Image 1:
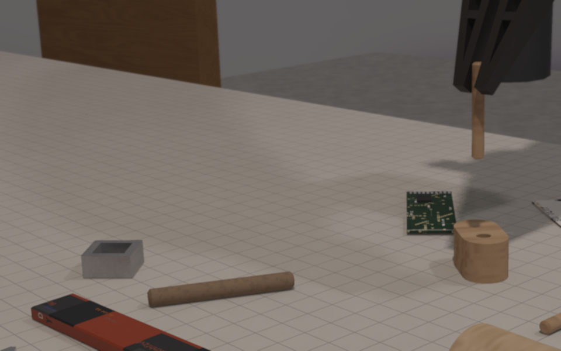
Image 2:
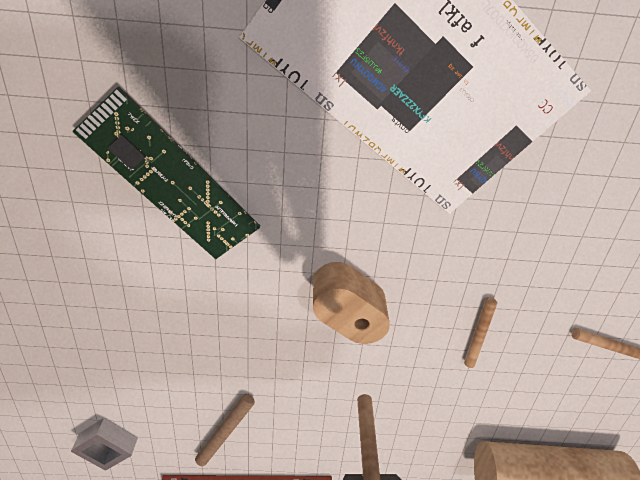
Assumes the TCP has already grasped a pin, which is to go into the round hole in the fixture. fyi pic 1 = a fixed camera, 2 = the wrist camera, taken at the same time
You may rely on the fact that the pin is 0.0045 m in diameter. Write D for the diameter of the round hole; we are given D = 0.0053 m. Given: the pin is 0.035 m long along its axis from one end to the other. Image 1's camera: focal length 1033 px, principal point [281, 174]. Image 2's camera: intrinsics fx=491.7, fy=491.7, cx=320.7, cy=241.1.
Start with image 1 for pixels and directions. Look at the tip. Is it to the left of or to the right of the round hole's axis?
Left

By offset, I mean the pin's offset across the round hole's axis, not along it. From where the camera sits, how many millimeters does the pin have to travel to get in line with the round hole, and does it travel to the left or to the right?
2 mm, to the right

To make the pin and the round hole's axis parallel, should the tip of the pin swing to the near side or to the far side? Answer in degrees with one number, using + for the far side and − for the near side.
0

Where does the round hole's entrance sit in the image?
[483, 235]

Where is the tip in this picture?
[477, 158]

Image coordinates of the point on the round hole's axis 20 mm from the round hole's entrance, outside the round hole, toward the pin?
[483, 183]

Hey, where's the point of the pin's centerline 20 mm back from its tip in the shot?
[478, 104]

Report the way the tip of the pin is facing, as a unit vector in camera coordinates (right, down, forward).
[0.04, 0.97, 0.25]

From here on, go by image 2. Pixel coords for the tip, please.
[364, 397]

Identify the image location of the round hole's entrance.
[361, 324]

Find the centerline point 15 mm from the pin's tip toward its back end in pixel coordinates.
[368, 441]

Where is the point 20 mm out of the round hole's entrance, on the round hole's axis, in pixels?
[366, 368]

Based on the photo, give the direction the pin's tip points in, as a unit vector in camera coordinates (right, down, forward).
[0.00, -0.55, 0.83]

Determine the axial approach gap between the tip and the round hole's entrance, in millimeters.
30 mm

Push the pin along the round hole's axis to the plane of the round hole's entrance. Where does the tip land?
[358, 329]

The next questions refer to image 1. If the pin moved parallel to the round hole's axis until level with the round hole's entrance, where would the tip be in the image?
[477, 236]
